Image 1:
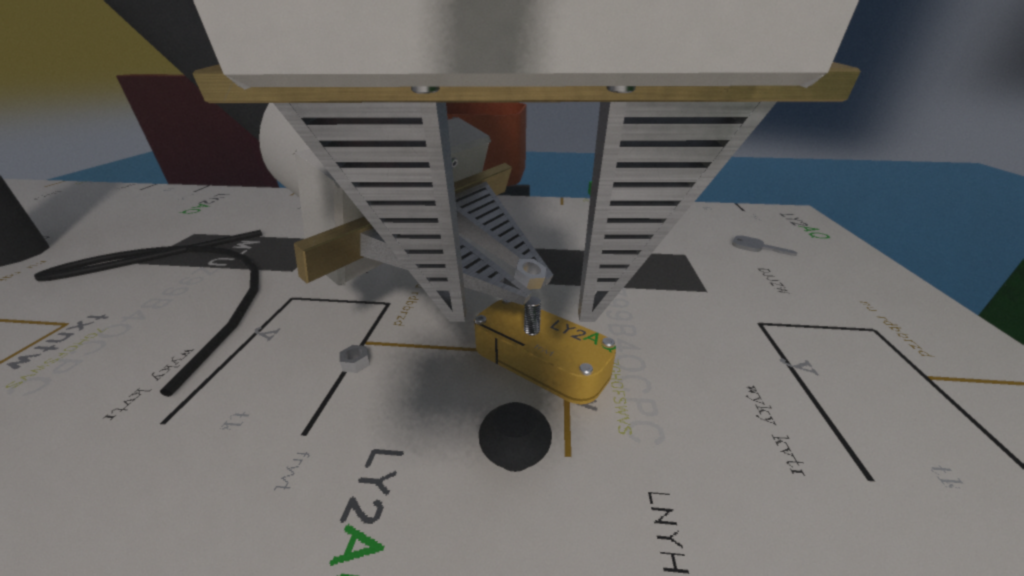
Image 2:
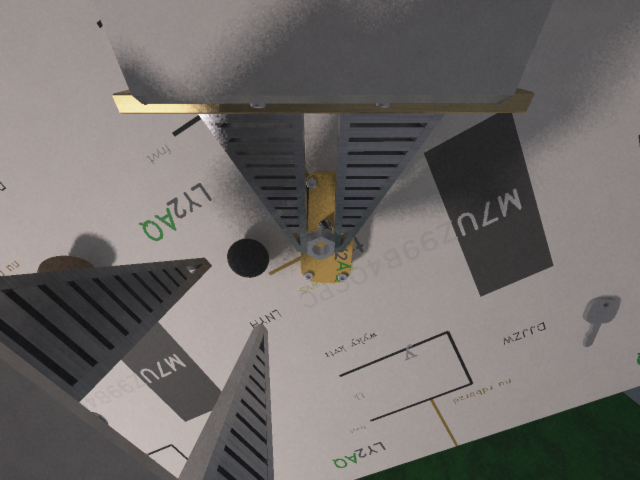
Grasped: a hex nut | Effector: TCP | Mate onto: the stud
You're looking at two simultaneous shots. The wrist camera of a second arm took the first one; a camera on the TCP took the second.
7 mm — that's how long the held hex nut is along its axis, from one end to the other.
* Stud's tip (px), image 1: (532, 300)
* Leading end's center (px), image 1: (527, 279)
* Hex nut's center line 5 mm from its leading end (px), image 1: (530, 271)
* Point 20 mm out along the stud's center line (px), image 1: (534, 262)
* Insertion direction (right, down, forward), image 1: [0.00, 0.84, 0.54]
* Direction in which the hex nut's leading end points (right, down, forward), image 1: [-0.27, 0.72, 0.64]
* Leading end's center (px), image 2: (320, 240)
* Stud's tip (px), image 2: (325, 235)
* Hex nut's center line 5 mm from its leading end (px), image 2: (320, 246)
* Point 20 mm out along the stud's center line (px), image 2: (326, 249)
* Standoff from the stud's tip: 1.2 cm
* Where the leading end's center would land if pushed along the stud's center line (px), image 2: (320, 232)
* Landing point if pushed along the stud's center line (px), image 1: (526, 302)
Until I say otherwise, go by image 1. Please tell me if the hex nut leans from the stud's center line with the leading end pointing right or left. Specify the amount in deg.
Left, 15.9°
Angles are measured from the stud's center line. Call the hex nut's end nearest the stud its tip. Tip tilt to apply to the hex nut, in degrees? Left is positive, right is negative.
-15.9°
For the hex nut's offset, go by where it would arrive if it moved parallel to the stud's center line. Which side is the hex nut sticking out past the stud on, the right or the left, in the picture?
left
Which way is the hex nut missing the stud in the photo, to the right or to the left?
It's missing it to the left.
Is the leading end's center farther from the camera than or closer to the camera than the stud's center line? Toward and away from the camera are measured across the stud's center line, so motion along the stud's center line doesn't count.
Closer
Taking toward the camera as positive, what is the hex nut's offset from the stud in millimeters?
1 mm
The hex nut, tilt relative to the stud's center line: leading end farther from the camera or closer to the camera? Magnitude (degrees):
Farther, 8.2°
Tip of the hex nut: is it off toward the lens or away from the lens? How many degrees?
Away from the lens, 8.2°
